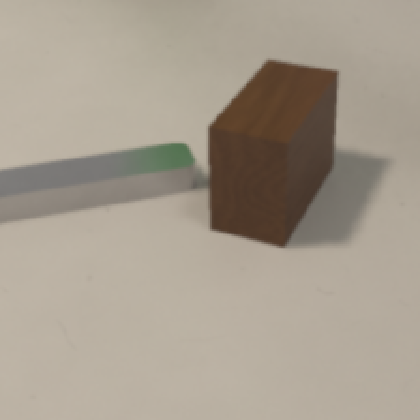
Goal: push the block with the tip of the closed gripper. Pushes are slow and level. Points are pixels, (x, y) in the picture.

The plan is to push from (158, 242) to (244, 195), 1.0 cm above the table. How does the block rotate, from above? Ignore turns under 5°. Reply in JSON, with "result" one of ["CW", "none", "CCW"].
{"result": "none"}
